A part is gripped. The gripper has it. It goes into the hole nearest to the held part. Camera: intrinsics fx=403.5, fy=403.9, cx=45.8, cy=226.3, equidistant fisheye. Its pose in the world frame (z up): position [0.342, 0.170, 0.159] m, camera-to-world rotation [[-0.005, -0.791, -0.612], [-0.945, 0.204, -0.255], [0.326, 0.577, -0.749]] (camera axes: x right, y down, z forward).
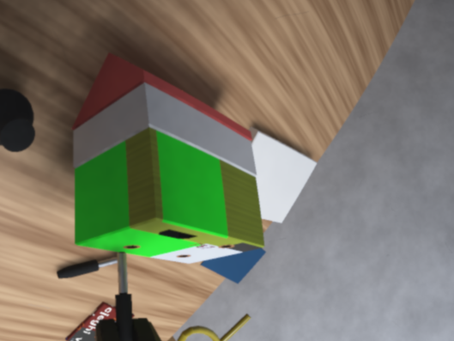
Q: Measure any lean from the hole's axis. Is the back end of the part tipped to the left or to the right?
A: right

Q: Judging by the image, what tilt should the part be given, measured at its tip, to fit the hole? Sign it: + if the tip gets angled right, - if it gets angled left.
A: 2°

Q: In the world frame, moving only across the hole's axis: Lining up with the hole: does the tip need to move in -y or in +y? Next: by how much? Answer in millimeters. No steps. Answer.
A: -y, 3.5 mm

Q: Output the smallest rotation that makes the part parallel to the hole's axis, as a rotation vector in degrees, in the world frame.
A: [-2, 2, -2]

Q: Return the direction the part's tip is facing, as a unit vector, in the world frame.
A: [0.63, -0.24, -0.74]

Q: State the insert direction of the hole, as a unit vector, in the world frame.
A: [0.60, -0.29, -0.75]

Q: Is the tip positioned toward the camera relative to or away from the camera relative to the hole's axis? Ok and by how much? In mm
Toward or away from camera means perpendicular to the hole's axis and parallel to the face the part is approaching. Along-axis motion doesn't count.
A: away, 1.3 mm
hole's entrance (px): [131, 247]
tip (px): [121, 252]
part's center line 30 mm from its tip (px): [124, 322]
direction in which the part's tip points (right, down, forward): [-0.01, -0.97, 0.23]
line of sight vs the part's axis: 81°
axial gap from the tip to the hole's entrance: 1.9 mm
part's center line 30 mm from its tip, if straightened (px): [122, 323]
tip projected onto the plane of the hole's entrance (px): [121, 247]
